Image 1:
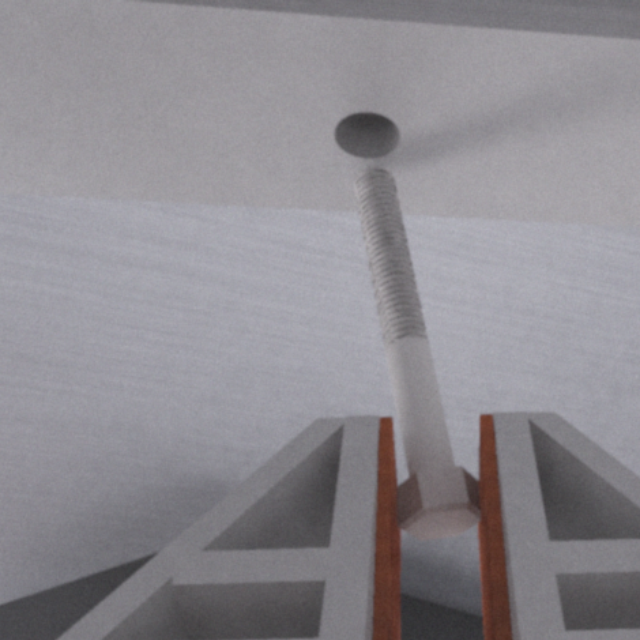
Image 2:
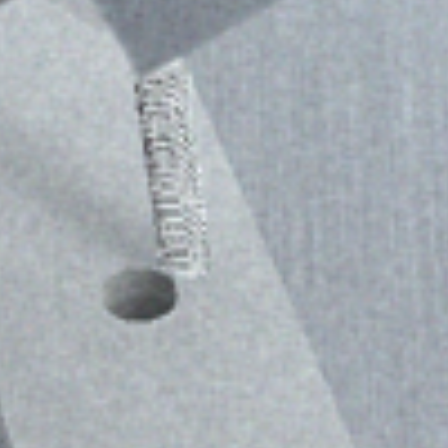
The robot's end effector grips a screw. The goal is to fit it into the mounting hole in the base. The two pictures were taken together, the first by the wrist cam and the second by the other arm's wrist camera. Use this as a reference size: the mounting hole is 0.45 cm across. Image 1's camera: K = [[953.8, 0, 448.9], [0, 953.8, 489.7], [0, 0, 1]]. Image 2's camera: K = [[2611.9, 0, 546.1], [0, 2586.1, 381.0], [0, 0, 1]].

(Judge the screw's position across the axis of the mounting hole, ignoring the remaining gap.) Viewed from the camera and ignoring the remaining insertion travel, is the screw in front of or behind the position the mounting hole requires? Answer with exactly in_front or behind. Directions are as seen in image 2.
behind
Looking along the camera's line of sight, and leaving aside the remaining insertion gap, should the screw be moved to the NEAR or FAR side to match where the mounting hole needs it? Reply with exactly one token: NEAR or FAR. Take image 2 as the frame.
NEAR
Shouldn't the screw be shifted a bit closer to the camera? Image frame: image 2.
Yes
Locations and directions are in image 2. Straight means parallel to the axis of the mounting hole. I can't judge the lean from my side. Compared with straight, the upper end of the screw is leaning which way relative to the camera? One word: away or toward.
away
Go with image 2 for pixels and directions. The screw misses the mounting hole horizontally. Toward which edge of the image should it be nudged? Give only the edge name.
left
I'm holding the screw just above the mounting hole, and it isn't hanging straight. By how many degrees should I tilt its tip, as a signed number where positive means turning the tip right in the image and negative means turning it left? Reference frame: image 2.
-6.4°
